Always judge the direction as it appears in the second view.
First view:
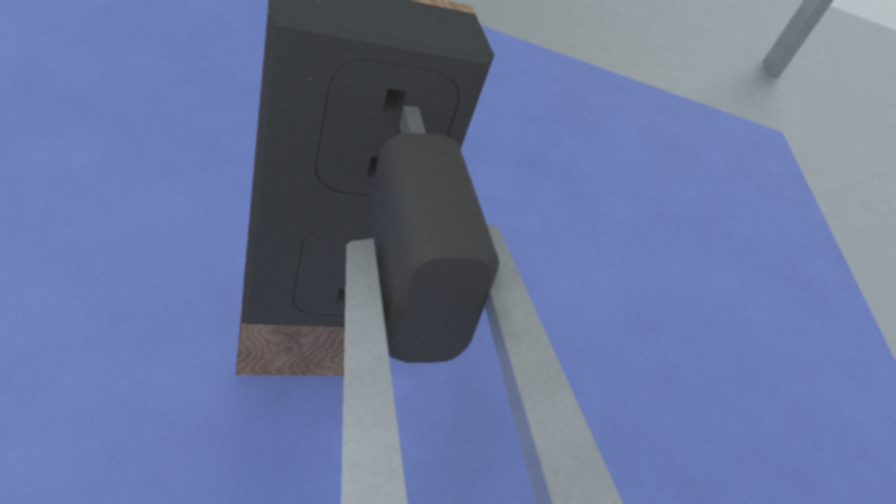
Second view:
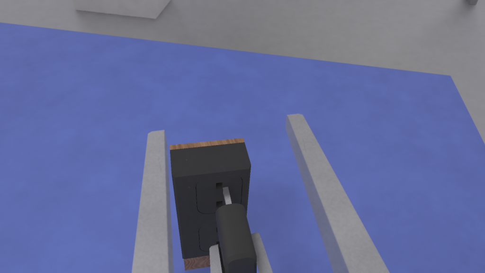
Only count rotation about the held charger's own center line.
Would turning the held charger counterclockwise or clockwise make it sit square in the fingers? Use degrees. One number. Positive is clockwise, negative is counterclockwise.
-13
